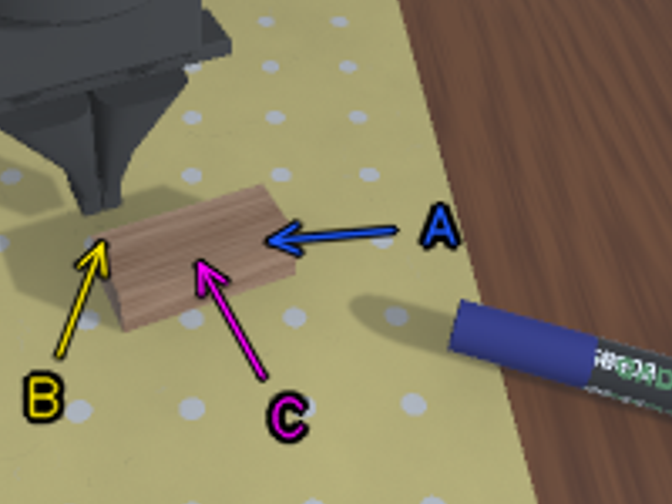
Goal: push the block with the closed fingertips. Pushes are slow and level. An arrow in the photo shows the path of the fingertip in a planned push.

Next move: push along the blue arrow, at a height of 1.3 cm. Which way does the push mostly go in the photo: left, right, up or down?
left

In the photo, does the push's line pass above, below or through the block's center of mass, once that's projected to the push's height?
Through it

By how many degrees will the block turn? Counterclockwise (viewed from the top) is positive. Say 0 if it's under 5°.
0
